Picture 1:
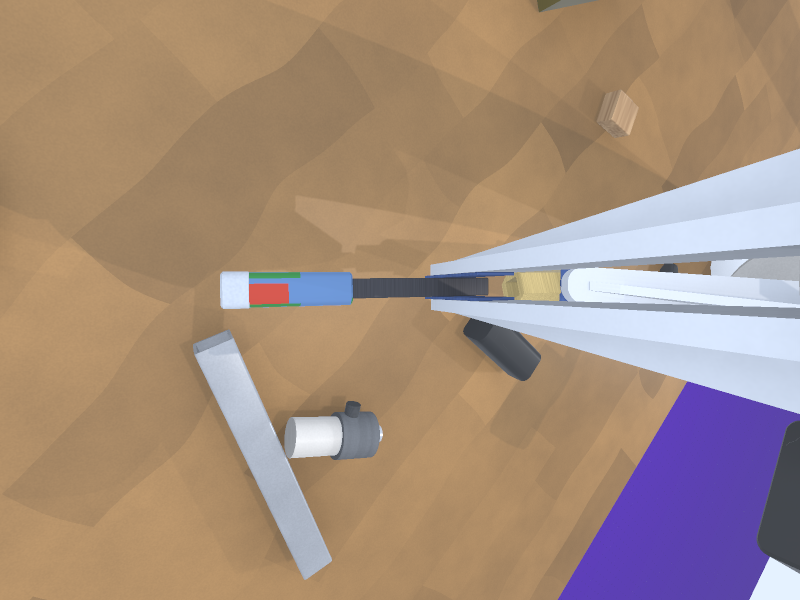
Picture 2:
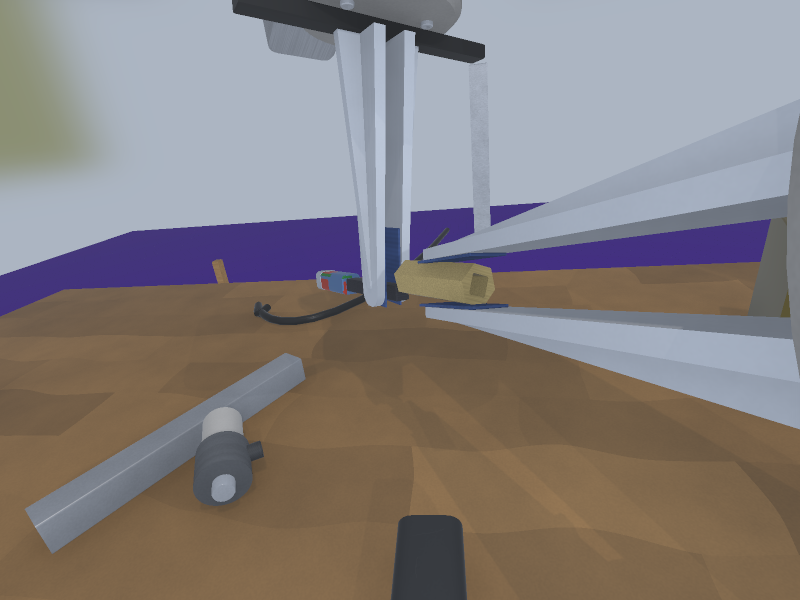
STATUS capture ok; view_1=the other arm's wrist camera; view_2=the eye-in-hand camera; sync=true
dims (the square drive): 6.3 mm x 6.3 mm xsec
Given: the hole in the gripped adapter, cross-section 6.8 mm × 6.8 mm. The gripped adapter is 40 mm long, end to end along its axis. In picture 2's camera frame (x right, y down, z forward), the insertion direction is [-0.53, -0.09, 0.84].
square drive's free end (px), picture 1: (484, 286)
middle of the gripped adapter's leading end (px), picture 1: (512, 288)
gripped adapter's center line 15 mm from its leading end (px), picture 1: (548, 288)
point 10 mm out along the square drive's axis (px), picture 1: (508, 286)
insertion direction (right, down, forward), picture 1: [-0.95, 0.02, -0.32]
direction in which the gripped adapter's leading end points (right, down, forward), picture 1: [-0.95, 0.02, -0.32]
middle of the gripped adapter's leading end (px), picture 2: (408, 277)
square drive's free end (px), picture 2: (402, 293)
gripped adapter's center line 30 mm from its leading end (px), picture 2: (458, 283)
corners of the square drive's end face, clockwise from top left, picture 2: (396, 287), (407, 285), (408, 298), (397, 300)
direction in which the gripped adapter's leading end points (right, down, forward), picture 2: [-0.53, -0.09, 0.84]
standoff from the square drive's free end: 0.68 cm
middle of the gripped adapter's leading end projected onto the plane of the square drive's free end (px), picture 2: (399, 276)
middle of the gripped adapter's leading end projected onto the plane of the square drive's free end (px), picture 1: (495, 288)
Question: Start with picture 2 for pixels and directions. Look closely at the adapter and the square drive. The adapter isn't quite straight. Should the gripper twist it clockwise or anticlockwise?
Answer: anticlockwise
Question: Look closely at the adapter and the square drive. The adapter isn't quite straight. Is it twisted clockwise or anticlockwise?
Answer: clockwise
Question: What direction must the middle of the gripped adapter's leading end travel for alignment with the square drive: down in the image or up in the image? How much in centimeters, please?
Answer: down, 0.66 cm
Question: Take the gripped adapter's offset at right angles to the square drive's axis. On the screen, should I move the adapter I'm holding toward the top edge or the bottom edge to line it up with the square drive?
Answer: bottom
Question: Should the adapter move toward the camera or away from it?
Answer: away
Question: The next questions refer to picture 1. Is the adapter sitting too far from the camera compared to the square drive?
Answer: No
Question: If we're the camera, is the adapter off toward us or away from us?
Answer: toward us
